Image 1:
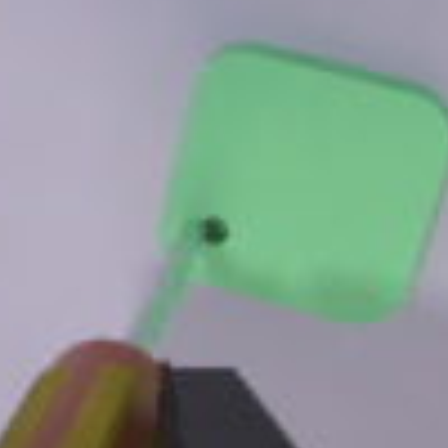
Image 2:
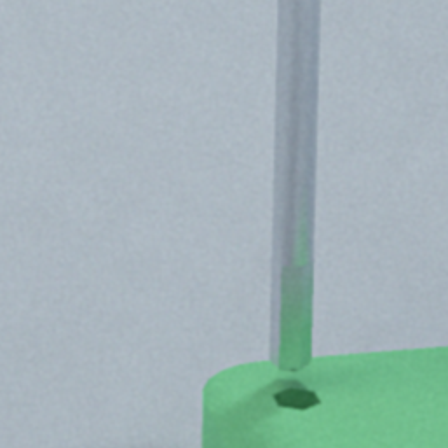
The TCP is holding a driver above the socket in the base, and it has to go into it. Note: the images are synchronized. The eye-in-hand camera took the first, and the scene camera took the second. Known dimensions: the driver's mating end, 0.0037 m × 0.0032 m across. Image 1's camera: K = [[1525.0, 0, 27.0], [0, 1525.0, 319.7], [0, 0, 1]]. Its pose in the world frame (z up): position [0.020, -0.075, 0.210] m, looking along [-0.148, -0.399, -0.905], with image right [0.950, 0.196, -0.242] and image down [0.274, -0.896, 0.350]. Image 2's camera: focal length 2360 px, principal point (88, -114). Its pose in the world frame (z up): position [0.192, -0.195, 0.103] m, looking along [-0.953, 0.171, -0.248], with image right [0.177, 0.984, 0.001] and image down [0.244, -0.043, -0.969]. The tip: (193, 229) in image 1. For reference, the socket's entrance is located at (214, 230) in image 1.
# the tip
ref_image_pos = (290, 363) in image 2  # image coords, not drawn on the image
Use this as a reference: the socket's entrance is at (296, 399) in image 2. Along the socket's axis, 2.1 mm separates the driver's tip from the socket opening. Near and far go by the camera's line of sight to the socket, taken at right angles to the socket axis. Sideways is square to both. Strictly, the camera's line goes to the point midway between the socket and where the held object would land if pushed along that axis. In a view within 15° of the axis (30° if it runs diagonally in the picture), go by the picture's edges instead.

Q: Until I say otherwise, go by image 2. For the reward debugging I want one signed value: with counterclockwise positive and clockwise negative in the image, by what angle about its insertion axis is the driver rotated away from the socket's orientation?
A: 13°
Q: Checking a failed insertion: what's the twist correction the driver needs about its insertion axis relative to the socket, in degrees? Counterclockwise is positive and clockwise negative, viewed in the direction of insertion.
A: -13°
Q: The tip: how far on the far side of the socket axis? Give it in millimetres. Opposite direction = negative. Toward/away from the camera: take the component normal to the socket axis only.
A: 3
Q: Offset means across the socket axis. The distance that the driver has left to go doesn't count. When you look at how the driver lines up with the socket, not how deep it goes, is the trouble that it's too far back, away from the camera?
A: Yes
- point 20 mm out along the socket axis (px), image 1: (193, 277)
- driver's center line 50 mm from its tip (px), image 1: (126, 366)
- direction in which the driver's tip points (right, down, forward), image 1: [0.24, -0.35, 0.91]
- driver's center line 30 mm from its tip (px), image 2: (298, 38)
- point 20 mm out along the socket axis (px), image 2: (302, 183)
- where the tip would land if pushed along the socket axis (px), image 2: (289, 385)
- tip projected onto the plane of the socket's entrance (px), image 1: (195, 225)
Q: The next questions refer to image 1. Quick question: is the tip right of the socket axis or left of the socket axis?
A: left
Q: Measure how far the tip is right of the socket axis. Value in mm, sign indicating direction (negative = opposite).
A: -3
